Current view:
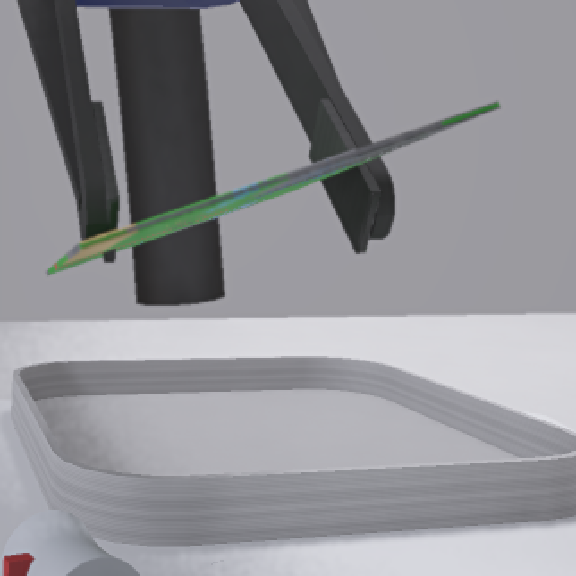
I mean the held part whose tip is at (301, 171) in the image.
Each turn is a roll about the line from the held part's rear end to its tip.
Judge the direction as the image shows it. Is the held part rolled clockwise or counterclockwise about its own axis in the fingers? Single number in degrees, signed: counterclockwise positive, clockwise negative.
17
